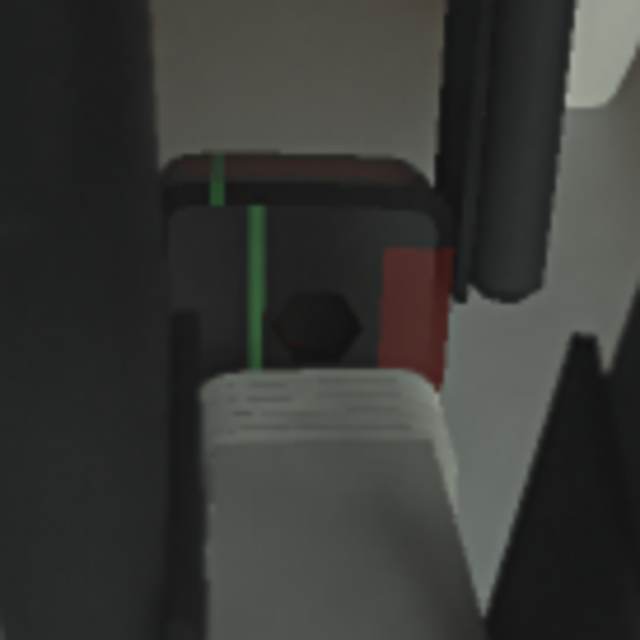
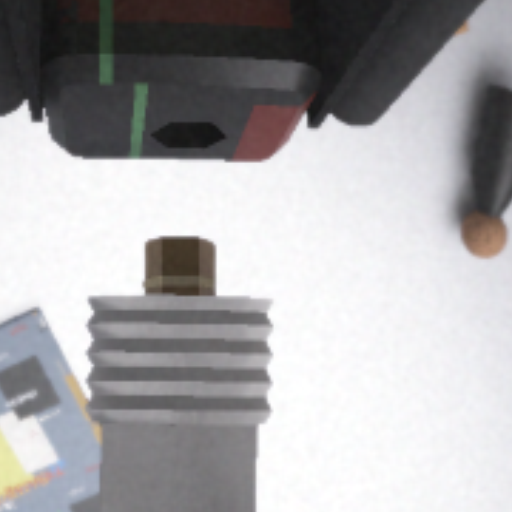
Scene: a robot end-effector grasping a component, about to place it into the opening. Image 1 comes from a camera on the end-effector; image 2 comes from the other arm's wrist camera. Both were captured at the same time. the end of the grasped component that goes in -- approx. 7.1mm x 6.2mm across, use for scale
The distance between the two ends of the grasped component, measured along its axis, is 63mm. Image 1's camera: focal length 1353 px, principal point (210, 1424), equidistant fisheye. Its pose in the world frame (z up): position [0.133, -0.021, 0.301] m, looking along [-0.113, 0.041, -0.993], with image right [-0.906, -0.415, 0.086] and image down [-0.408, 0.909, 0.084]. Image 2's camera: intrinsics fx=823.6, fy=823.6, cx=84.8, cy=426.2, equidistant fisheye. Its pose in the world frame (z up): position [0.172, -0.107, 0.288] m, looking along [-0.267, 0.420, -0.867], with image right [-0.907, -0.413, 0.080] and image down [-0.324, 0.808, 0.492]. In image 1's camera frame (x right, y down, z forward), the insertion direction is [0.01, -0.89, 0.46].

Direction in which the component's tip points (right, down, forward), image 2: [0.01, -1.00, -0.05]
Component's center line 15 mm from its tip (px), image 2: (178, 393)
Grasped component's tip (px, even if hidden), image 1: (313, 403)
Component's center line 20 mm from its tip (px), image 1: (327, 521)
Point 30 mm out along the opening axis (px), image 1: (343, 448)

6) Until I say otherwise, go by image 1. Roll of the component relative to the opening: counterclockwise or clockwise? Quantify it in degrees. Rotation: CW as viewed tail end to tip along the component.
3° counterclockwise

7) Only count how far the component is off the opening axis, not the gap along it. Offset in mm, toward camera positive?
-3.8 mm

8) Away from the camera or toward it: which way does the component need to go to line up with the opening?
toward
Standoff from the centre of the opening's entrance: 9.6 mm

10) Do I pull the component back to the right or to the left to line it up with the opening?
right

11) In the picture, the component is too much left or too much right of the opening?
Too much left
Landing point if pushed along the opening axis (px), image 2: (177, 150)

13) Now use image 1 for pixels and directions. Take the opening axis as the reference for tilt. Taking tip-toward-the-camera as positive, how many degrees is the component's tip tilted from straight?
5 degrees

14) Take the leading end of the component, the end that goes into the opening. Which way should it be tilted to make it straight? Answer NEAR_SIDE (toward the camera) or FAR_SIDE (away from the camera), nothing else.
FAR_SIDE
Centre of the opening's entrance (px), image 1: (317, 327)
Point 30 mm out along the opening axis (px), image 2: (192, 448)
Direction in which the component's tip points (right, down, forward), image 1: [0.01, -0.93, 0.37]
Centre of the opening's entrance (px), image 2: (188, 135)
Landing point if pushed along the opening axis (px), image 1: (307, 368)
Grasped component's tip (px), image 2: (179, 240)

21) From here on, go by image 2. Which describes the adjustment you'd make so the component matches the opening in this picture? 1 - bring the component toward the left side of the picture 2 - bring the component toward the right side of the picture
2
